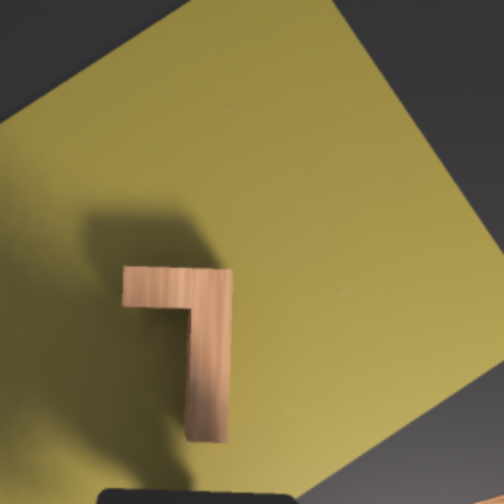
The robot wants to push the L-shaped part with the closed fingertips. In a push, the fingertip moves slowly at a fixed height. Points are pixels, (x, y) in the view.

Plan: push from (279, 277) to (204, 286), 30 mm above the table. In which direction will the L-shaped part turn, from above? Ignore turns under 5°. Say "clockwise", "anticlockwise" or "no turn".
anticlockwise
